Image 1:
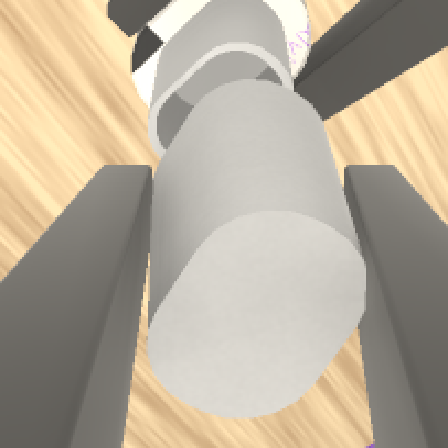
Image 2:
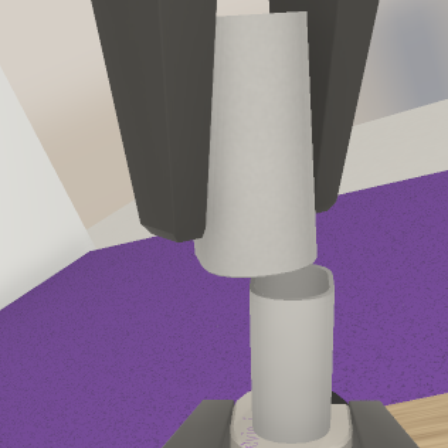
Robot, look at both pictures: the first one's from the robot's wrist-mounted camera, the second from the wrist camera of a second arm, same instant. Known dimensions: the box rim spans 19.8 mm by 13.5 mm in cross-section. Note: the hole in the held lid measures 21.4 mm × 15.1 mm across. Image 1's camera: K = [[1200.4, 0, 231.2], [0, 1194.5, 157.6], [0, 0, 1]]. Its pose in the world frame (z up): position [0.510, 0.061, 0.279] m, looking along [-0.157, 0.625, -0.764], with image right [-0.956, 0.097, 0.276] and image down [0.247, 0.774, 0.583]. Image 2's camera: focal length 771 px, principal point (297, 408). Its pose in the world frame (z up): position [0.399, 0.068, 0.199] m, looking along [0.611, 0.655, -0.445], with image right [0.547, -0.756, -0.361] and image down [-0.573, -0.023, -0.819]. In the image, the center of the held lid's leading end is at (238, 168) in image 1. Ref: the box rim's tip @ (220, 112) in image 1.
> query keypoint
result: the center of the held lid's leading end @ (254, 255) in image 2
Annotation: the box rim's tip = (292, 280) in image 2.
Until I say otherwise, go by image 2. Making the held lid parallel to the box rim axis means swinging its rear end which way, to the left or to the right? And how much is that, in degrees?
3 degrees right
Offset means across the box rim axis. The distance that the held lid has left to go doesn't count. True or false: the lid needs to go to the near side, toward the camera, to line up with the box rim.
True
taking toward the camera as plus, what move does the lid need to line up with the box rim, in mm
+3 mm
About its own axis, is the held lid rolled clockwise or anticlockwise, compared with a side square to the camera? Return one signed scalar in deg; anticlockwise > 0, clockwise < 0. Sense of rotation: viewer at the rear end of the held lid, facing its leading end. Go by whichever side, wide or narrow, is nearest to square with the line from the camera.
11
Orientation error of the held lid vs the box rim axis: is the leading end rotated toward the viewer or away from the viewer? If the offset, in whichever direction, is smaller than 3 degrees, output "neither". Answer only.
neither
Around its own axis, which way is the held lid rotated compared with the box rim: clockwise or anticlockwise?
anticlockwise
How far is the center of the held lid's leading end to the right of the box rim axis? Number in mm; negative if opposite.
-6
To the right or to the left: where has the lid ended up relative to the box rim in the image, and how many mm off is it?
To the left, 6 mm
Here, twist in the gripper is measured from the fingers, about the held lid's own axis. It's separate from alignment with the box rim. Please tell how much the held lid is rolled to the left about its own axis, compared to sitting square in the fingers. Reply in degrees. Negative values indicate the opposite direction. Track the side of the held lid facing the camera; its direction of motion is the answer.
31
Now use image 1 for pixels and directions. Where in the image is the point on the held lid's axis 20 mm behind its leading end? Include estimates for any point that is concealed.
(248, 245)
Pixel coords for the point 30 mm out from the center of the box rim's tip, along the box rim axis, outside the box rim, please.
(219, 212)
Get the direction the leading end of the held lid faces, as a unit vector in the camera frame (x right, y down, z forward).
[-0.05, -0.42, 0.91]
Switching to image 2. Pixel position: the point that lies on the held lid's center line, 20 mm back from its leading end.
(244, 126)
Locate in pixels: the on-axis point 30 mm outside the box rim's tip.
(292, 79)
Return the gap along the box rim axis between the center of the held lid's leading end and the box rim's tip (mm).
3
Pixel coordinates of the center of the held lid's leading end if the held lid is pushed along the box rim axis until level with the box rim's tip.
(254, 274)
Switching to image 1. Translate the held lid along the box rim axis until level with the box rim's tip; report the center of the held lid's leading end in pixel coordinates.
(238, 158)
